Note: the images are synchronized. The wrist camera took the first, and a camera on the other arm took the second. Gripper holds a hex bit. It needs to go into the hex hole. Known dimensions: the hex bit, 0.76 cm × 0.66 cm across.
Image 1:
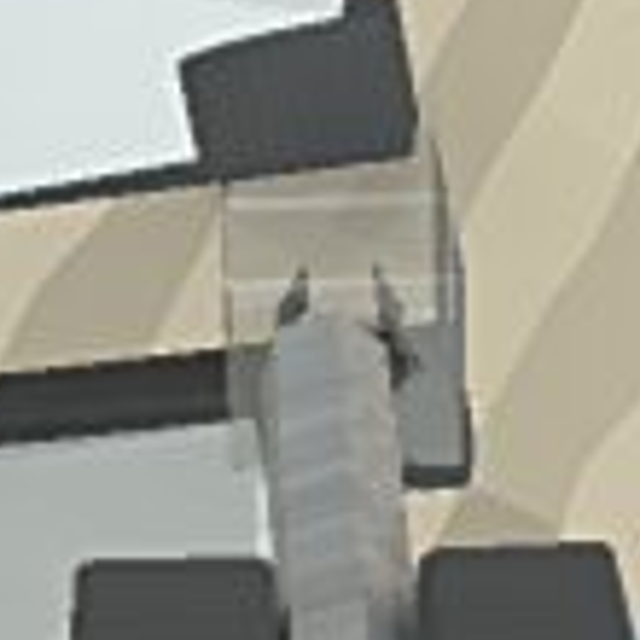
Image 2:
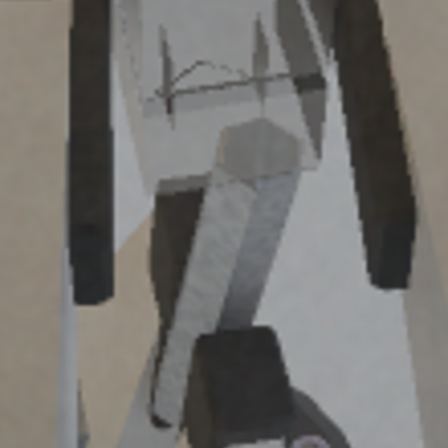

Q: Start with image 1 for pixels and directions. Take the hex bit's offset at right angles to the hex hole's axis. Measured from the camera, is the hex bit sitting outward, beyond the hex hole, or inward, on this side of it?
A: Inward
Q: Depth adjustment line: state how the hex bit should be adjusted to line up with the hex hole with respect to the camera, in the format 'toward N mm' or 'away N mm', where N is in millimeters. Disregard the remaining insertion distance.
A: away 3.7 mm
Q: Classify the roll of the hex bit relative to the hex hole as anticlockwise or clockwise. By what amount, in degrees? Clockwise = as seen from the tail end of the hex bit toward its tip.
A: anticlockwise, 18.4°
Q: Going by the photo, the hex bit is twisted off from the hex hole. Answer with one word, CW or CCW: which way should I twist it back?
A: CW
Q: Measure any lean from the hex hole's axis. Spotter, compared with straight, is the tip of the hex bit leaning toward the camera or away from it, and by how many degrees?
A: Toward the camera, 7.4°
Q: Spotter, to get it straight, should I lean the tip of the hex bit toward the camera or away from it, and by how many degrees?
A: Away from the camera, 7.4°
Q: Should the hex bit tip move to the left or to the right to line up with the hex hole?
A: right
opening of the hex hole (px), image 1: (346, 377)
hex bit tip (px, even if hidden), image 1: (323, 358)
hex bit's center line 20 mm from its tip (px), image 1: (342, 587)
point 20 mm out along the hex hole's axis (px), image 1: (365, 559)
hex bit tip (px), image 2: (261, 150)
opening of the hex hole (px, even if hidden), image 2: (212, 110)
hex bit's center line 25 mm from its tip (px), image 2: (214, 313)
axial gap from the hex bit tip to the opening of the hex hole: 4.2 mm
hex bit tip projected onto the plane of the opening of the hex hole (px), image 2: (263, 118)
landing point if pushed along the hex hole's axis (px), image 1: (320, 325)
